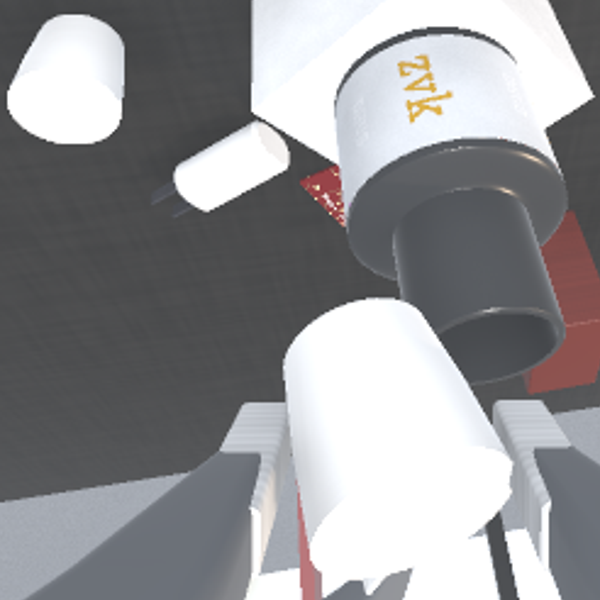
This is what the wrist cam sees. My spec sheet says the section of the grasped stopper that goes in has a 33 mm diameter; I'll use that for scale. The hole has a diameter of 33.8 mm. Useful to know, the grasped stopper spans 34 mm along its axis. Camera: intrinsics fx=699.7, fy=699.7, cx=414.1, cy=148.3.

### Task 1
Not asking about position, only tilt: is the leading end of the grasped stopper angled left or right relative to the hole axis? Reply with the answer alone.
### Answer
Left
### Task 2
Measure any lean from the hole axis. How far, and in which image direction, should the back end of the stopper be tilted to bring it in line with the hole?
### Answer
12.7° to the left
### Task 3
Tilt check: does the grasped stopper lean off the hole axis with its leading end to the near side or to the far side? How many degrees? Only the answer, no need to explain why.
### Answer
Far side, 8.5°
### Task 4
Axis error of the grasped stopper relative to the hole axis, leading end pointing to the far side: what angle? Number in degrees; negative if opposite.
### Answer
+8.5
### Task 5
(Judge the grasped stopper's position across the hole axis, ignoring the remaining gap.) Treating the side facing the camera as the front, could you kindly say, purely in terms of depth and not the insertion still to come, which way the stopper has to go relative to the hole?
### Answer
Toward the back
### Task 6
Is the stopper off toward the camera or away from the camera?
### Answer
toward the camera
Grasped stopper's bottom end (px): [357, 351]
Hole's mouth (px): [489, 350]
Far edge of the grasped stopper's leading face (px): [371, 391]
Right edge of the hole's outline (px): [558, 337]
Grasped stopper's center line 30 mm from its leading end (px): [409, 494]
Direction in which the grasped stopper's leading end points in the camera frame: [-0.35, -0.56, 0.75]
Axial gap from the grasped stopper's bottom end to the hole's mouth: 0.010 m
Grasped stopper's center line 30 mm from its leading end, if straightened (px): [374, 516]
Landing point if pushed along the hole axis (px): [352, 307]
